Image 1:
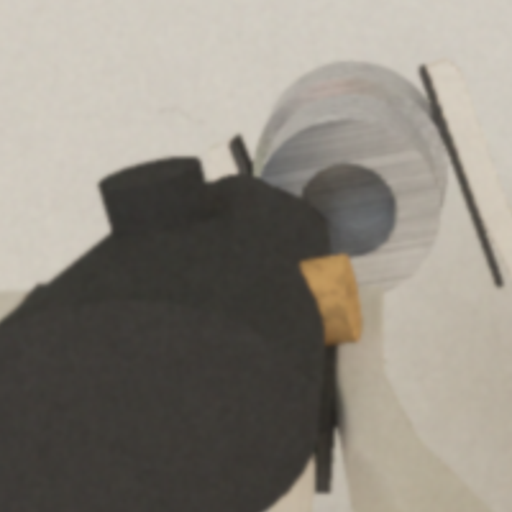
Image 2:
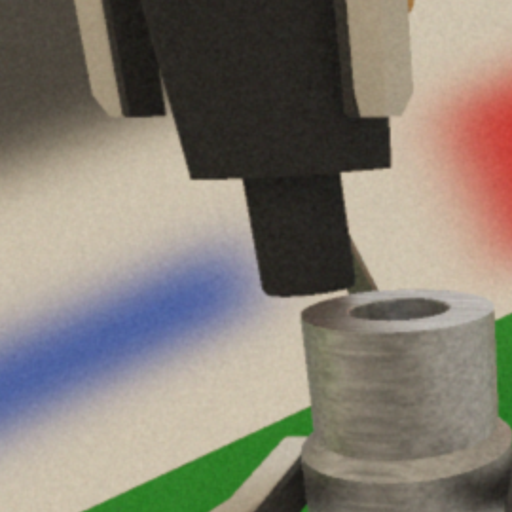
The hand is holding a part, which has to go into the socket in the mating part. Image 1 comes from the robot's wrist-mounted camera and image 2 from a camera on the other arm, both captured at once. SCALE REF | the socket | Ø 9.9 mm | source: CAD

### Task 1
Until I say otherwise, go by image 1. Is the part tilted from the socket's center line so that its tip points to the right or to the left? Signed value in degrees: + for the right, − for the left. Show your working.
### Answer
Tip at (242, 217)
30 mm back along its center line: (171, 337)
If it were straight, that would be at (195, 338)
The difference has a component of 23.1 px to the left
At about 13.66 px/mm, that's 23.1 / 13.66 = 1.7 mm
Its back end leans asin(1.7 / 30) = 3° that way, so its tip points to the right
So: 3

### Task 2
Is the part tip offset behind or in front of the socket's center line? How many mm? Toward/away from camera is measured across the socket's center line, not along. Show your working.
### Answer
Image 1: tip at (242, 217), socket at (346, 212)
Image 2: tip at (310, 288), socket at (399, 308)
Let g be the gap along the axis, d the offset away from image 1's camera, and s the offset to the right in image 1
s ≈ -9.9 mm
In image 1 it looks 1.6 mm out along the axis: 0.29 g + 0.94 d + 0.14 s = 1.6
In image 2 it looks 2.5 mm out along the axis: 0.98 g - 0.15 d - 0.16 s = 2.5
Solving: g = 1.4 mm, d = 2.8 mm
So: 2.8 mm behind

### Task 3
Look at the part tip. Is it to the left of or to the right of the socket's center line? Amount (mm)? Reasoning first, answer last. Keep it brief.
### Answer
Tip at (242, 217), socket at (346, 212)
Gap along the axis ≈ 1.3 mm
Pushed straight in, it lands at (244, 213)
Its miss has a component of 99.6 px to the left
Scale that way ≈ 10.02 px/mm
Offset = 99.6 / 10.02 = 9.9 mm
So: 9.9 mm left

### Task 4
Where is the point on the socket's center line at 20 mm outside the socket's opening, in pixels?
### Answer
(340, 282)

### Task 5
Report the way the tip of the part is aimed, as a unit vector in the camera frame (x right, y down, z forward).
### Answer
[0.06, -0.35, 0.93]

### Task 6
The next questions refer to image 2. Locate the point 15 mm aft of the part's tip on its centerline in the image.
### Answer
(285, 134)

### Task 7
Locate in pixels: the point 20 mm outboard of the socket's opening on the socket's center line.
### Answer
(382, 92)

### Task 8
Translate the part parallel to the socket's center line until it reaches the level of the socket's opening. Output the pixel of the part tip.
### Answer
(311, 301)
